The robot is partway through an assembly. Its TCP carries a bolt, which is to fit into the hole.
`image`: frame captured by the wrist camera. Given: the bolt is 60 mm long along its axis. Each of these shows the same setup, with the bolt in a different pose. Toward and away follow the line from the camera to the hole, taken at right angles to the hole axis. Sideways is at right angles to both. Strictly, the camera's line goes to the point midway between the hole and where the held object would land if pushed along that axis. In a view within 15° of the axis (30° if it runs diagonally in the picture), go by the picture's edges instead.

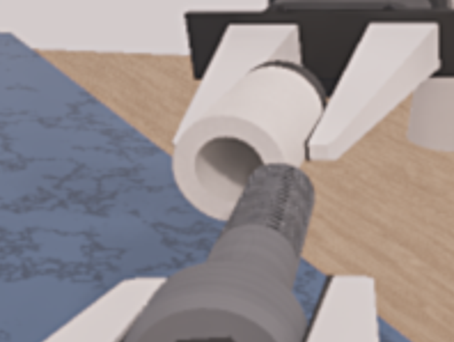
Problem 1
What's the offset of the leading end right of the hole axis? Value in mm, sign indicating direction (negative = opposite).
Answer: 11.7
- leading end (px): (281, 194)
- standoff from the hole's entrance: 11.0 mm

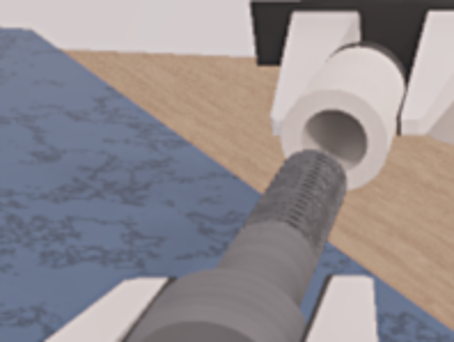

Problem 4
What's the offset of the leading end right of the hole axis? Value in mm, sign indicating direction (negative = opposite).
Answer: 0.0
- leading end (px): (313, 180)
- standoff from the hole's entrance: 21.2 mm

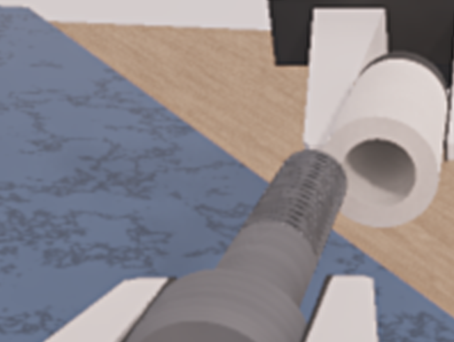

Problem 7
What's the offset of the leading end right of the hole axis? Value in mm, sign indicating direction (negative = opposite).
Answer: -9.8
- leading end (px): (313, 180)
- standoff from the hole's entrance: 2.5 mm

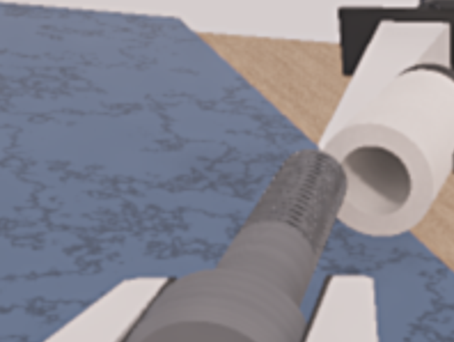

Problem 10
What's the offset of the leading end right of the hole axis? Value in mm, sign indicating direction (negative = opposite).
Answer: -9.8
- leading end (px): (313, 180)
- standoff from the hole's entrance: 2.8 mm

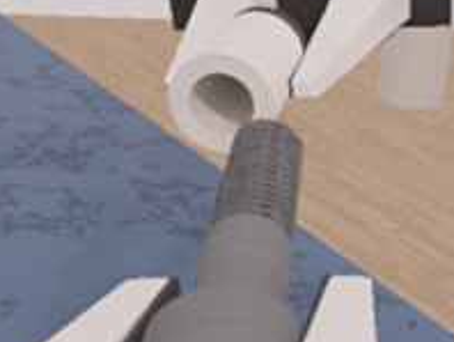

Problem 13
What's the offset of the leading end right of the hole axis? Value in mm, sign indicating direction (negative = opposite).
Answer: 15.3
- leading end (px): (268, 149)
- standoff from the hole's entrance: 30.3 mm

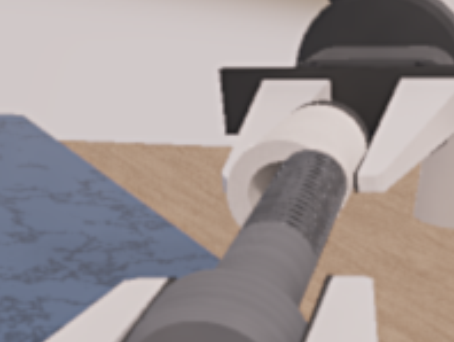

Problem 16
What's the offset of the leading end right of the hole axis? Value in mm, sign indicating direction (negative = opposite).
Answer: 7.6
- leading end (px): (313, 180)
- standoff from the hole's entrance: 9.2 mm

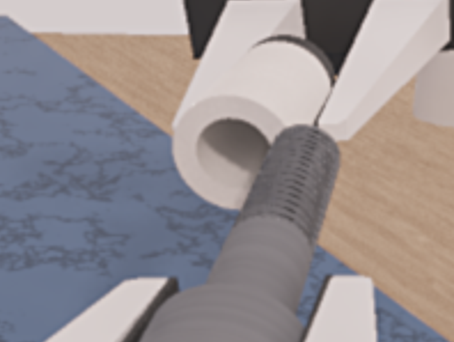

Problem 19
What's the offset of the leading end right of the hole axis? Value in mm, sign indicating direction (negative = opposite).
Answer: 12.4
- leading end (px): (306, 154)
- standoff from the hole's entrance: 1.3 mm
